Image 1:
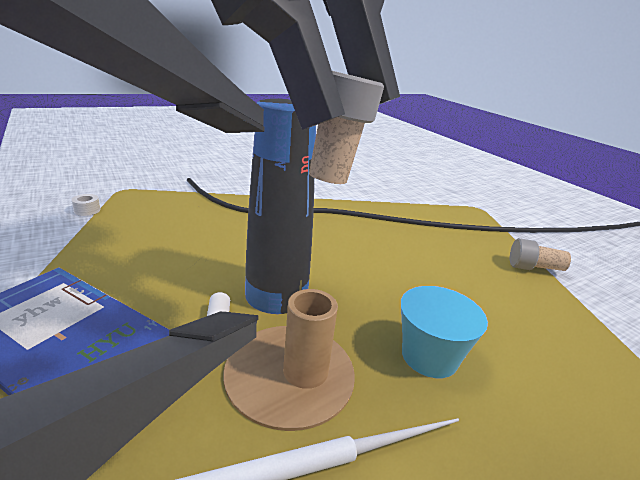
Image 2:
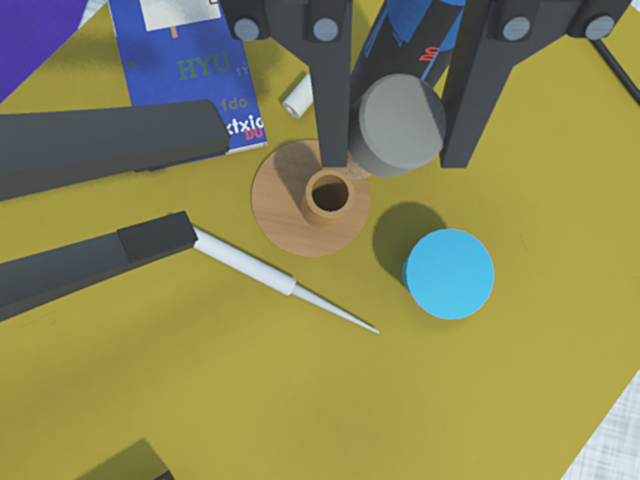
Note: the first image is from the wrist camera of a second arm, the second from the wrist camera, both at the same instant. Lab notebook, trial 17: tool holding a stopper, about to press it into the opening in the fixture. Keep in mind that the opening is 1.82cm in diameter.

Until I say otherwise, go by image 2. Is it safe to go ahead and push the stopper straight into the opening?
No. Swing the stopper's back end 9° to the left, pivoting on its tip. Move the stopper 1.6 mm to the left and 0.5 mm toward the bottom of the picture. Then guide it straight in.

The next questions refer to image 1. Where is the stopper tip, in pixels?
(328, 177)

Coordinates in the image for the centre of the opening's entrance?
(312, 303)

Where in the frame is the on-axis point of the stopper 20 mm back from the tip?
(340, 128)

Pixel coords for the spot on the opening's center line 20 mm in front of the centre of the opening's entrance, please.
(316, 268)

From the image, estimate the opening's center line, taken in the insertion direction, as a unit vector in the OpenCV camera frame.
[-0.09, 0.88, 0.46]

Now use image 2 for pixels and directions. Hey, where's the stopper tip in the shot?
(355, 156)

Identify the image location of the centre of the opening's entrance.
(330, 193)

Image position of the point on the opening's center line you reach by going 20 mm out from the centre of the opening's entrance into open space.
(335, 184)

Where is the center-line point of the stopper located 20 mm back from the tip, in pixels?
(377, 140)

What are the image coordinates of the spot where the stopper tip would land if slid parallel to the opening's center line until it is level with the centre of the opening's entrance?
(333, 192)

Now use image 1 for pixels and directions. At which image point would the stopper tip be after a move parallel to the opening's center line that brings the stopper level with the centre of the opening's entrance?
(314, 301)

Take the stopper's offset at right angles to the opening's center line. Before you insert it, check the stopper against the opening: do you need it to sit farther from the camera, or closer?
Closer

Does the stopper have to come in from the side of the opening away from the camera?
Yes
